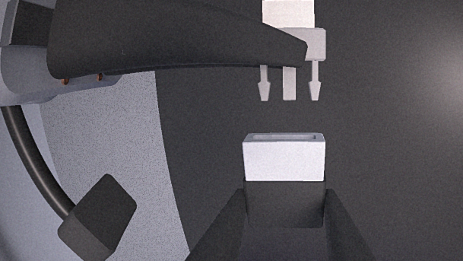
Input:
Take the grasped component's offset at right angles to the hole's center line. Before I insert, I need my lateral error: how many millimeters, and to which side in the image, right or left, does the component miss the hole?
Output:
3 mm, right
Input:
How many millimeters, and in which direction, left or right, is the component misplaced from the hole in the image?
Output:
3 mm, right
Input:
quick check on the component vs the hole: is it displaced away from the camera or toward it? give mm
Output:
away from the camera, 4 mm
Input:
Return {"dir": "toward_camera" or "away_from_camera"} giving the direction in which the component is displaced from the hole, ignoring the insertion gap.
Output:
{"dir": "away_from_camera"}
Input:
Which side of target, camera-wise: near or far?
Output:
Far.
